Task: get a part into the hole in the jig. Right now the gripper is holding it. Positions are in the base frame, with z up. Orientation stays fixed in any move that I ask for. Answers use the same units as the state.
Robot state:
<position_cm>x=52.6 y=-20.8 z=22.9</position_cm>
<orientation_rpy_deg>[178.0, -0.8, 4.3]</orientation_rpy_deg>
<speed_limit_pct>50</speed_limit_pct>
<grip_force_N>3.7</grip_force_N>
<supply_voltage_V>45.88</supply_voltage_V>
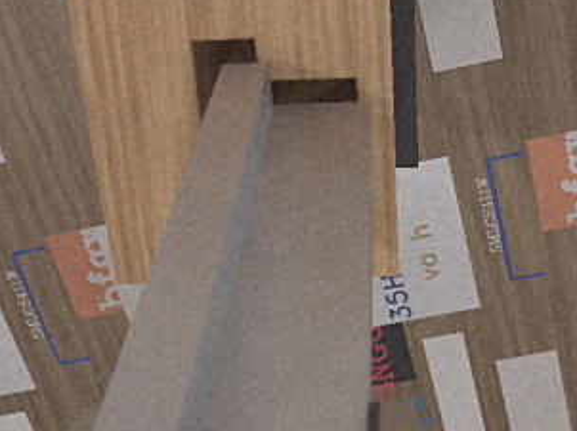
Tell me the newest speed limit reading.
50%
